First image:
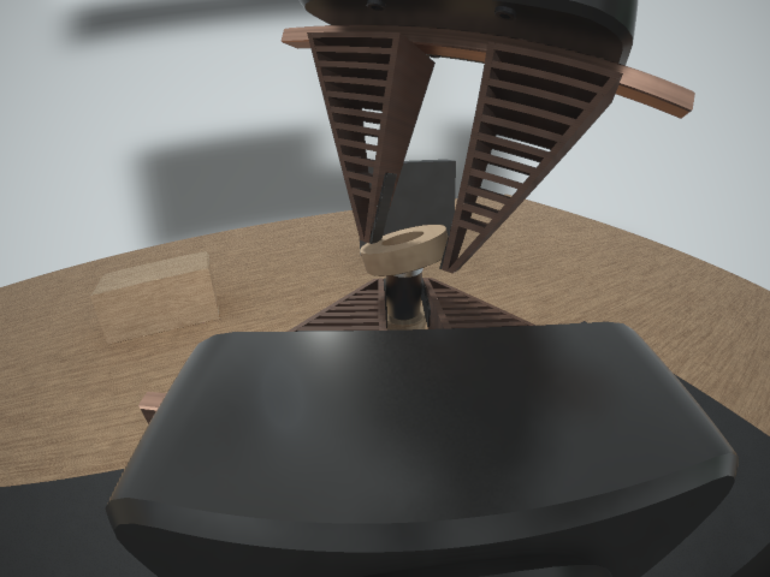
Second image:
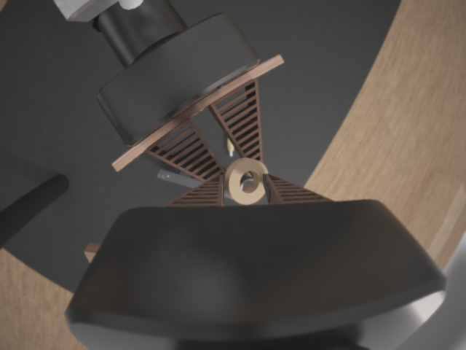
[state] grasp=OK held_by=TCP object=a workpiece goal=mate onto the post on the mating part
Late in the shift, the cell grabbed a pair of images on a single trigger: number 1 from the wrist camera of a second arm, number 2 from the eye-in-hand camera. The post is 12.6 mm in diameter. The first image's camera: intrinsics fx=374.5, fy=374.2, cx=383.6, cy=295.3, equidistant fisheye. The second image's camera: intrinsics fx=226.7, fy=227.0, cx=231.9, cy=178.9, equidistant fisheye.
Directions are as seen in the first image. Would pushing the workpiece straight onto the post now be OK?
No. Swing the workpiece's rear end 16.0° right and 11.7° to the near side, pivoting on its leading end. Shift the workpiece 1.3 mm left and 8.9 mm to the far side. Then slide it straight on.
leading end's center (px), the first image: (408, 259)
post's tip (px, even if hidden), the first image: (404, 265)
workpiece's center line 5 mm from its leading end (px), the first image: (404, 244)
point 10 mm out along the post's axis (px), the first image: (404, 238)
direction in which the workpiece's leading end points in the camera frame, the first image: [0.27, 0.90, 0.34]
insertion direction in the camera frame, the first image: [0.01, 0.84, 0.55]
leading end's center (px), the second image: (243, 179)
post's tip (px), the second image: (250, 188)
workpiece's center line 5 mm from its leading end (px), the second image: (248, 181)
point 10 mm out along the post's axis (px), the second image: (253, 192)
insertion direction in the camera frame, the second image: [-0.12, -0.18, 0.98]
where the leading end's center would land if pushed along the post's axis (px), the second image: (242, 177)
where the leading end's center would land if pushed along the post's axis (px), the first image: (407, 278)
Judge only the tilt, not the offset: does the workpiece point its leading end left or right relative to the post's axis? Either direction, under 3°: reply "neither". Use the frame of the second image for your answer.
left
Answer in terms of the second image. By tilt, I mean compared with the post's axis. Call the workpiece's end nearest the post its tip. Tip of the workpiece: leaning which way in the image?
Left
